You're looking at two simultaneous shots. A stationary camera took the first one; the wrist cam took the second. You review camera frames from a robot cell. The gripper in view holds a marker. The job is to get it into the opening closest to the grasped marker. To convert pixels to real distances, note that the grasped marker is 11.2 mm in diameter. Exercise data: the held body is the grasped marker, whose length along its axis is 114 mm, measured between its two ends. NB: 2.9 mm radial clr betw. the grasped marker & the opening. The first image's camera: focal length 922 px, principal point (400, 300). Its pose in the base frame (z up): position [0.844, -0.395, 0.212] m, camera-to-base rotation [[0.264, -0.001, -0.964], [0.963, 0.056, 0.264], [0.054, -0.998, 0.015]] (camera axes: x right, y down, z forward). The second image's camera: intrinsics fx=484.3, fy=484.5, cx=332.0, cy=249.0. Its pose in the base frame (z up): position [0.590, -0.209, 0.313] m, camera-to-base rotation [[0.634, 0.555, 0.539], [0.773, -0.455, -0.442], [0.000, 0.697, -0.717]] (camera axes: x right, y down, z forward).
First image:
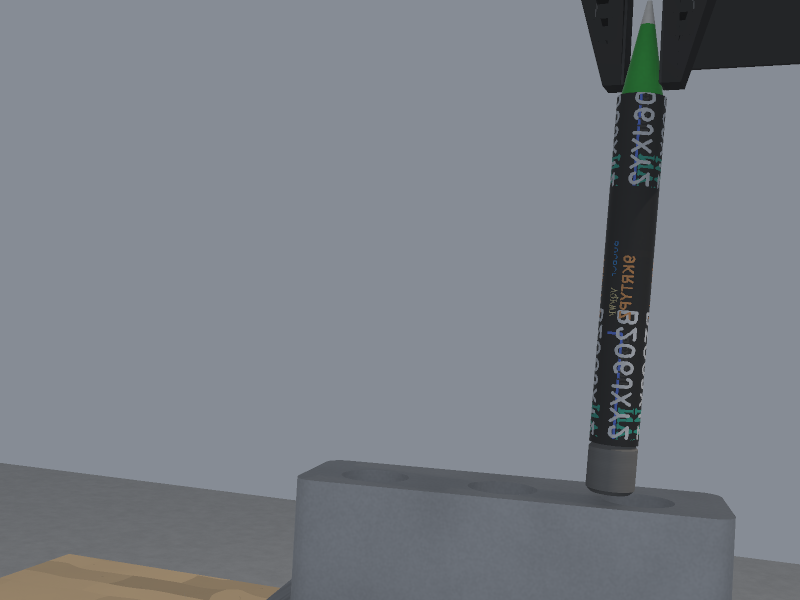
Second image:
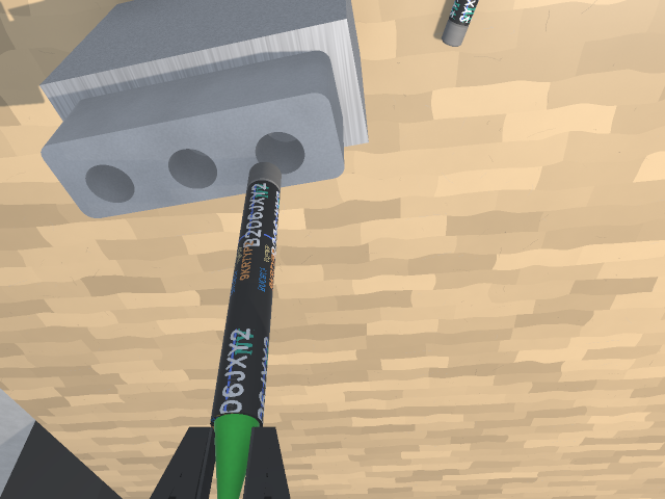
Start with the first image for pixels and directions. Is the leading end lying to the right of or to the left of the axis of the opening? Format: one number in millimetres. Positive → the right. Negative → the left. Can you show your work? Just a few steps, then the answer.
Leading end at (609, 491), opening at (637, 500)
Gap along the axis ≈ 2.3 mm
Pushed straight in, it lands at (609, 501)
Its miss has a component of 28.6 px to the left
Scale that way ≈ 4.43 px/mm
Offset = 28.6 / 4.43 = 6.5 mm
Final answer: -6.5
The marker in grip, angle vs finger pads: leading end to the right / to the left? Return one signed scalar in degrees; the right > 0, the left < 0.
-2
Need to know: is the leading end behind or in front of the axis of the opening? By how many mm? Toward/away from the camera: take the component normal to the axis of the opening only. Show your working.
The first image: leading end at (609, 491), opening at (637, 500)
The second image: leading end at (265, 173), opening at (280, 153)
Let g be the gap along the axis, d the offset away from the first image's camera, and s the offset to the right in the first image
s ≈ -6.4 mm
In the first image it looks 1.3 mm out along the axis: 0.98 g + 0.18 d = 1.3
In the second image it looks 7.6 mm out along the axis: 0.55 g - 0.78 d - 0.3 s = 7.6
Solving: g = 2.4 mm, d = -5.6 mm
Final answer: In front, 5.6 mm
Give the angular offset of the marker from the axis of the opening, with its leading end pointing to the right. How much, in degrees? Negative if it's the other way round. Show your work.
Leading end at (609, 491)
50 mm back along its center line: (627, 276)
If it were straight, that would be at (620, 275)
The difference has a component of 6.8 px to the right
At about 4.45 px/mm, that's 6.8 / 4.45 = 1.5 mm
Its rear end leans asin(1.5 / 50) = 2° that way, so its leading end points to the left
Final answer: -2
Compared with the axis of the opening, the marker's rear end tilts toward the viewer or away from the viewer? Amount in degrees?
0°
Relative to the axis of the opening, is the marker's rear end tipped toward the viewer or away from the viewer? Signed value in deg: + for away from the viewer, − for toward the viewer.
0
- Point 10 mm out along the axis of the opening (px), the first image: (639, 457)
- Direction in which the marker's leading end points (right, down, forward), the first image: [-0.08, 1.00, 0.00]
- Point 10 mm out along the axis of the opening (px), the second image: (277, 170)
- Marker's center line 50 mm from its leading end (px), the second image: (253, 280)
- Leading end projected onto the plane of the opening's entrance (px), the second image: (266, 169)
